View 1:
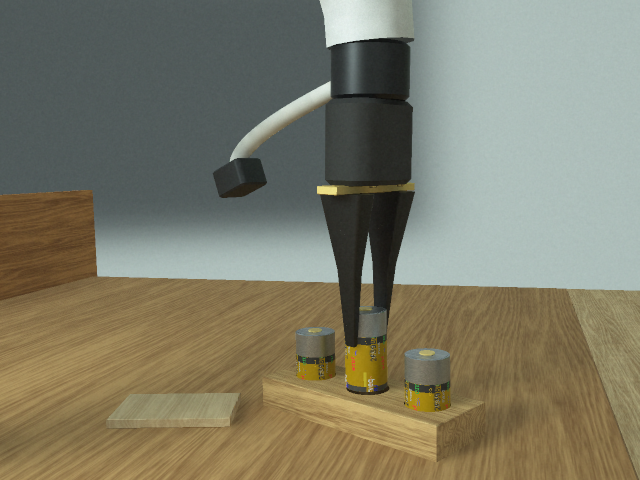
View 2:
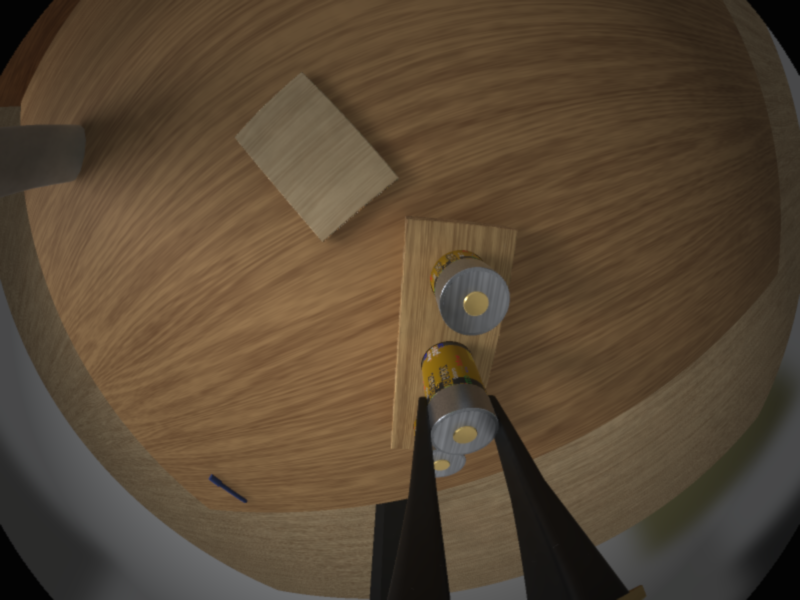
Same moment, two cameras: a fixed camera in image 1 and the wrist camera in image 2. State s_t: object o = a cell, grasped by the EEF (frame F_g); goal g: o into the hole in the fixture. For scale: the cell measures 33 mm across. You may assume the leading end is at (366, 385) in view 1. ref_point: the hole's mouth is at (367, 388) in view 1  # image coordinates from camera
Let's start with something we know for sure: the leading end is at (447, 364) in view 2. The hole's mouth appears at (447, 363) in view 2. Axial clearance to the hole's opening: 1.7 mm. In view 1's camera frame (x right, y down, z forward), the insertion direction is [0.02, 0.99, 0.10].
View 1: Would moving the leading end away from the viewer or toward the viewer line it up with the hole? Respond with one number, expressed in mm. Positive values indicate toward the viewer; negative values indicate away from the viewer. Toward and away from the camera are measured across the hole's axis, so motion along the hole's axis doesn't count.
0.4
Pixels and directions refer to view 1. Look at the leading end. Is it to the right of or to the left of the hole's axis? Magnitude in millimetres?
1.0 mm left
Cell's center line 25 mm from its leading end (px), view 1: (365, 354)
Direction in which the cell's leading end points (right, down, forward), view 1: [0.02, 0.99, 0.10]
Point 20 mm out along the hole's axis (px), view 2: (451, 382)
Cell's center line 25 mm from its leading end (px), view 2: (453, 388)
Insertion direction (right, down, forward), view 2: [0.00, -0.35, 0.94]
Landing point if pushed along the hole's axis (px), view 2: (447, 362)
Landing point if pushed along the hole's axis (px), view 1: (366, 387)
